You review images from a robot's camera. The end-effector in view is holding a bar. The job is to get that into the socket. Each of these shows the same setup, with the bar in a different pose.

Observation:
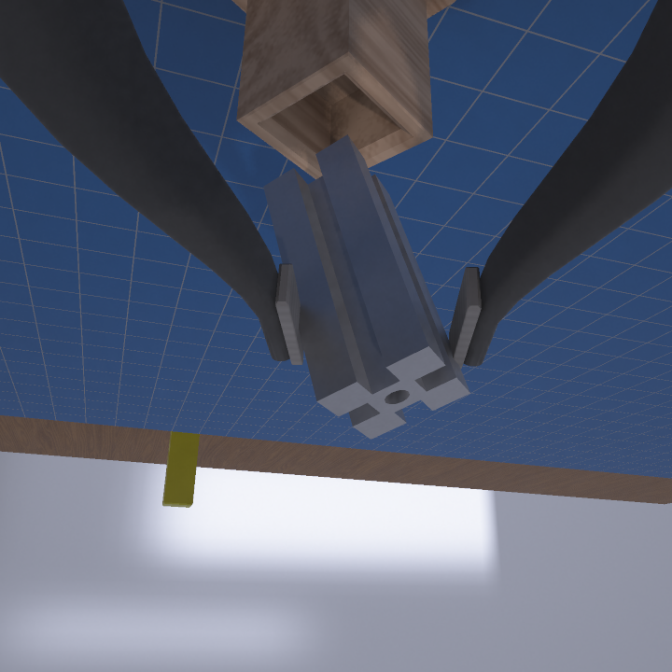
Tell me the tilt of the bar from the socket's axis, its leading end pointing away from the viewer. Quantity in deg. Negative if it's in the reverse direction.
13
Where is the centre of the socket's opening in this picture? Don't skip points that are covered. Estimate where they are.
[336, 130]
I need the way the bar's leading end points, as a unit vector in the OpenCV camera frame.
[-0.23, -0.79, 0.57]

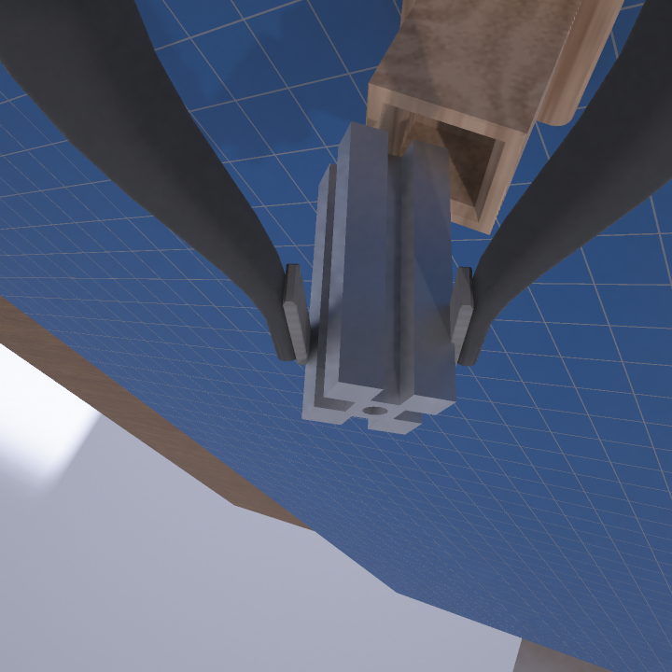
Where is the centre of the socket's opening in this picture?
[433, 166]
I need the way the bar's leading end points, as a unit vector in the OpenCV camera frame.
[0.05, -0.90, 0.42]

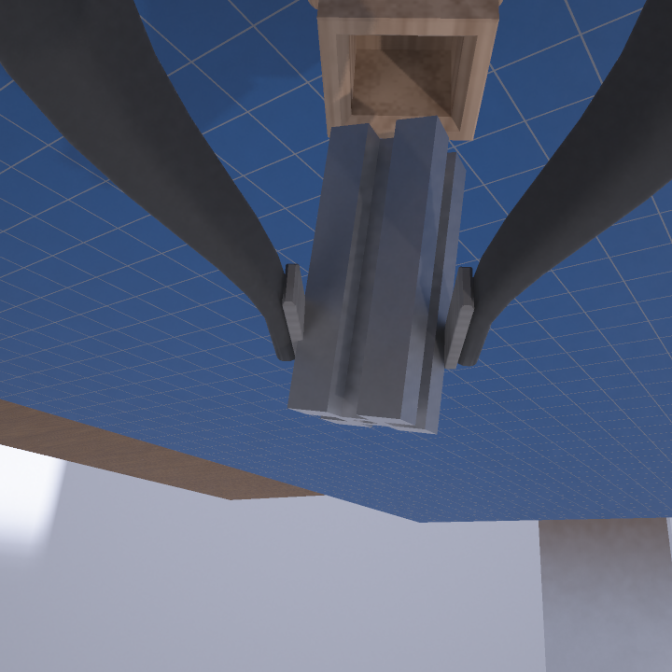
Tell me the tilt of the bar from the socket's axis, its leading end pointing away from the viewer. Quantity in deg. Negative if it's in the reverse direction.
-10
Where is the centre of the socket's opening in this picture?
[403, 86]
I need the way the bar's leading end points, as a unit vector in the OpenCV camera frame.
[0.14, -0.97, 0.20]

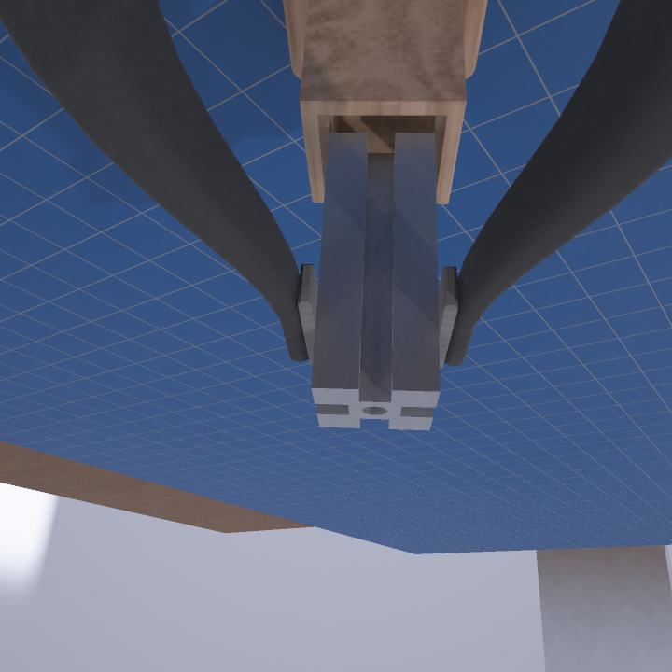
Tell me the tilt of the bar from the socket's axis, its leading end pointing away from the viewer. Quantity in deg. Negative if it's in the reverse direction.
0
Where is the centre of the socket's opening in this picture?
[380, 158]
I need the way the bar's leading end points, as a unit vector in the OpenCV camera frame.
[0.05, -0.90, 0.42]

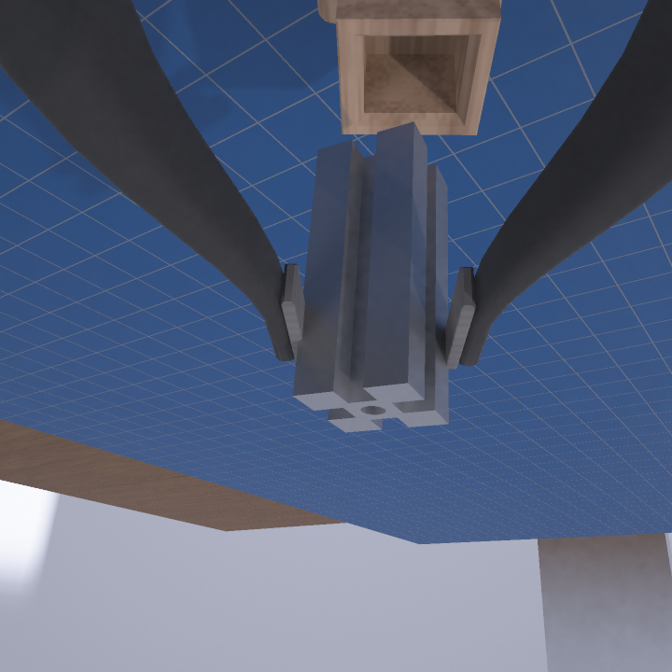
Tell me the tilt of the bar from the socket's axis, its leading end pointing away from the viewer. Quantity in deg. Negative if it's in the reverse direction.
0
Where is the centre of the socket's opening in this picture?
[412, 84]
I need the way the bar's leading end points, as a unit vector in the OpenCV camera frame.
[0.07, -0.90, 0.43]

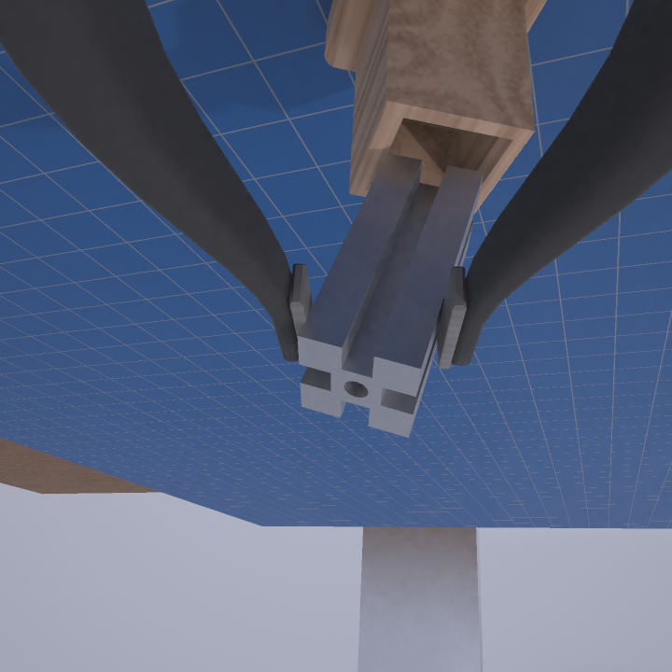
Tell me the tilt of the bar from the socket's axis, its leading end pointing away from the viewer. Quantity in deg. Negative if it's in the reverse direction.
18
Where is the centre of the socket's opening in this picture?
[434, 166]
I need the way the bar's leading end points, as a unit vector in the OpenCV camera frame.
[0.32, -0.73, 0.61]

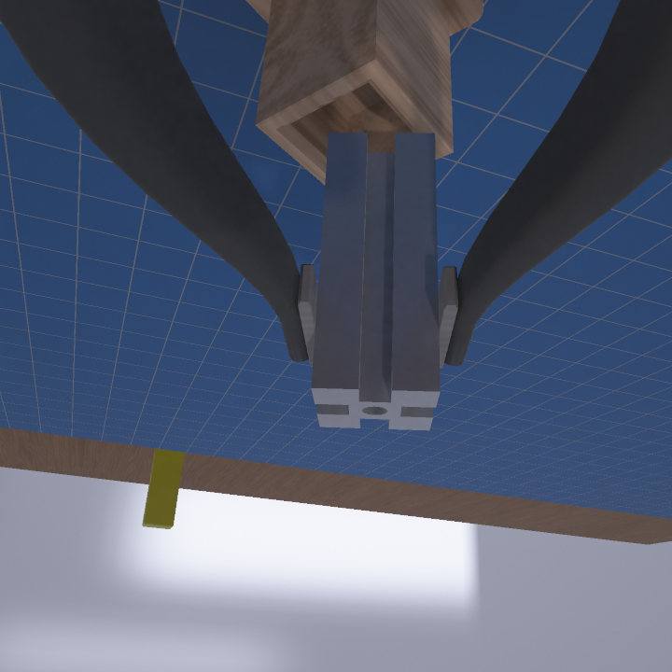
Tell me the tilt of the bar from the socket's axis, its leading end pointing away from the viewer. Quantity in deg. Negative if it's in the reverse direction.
0
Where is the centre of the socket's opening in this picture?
[355, 140]
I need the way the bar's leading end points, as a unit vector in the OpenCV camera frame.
[0.05, -0.90, 0.42]

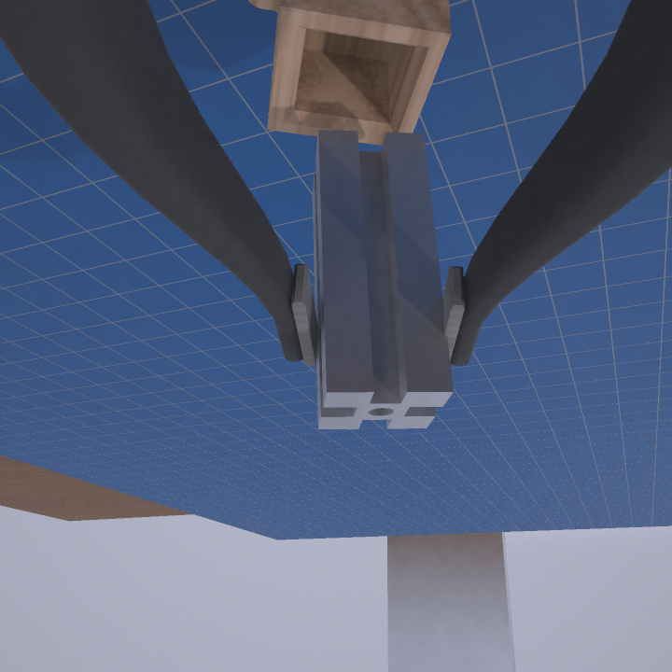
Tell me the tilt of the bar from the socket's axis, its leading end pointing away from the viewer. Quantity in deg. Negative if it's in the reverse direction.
-1
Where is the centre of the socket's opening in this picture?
[350, 87]
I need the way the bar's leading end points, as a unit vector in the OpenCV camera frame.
[-0.04, -0.91, 0.41]
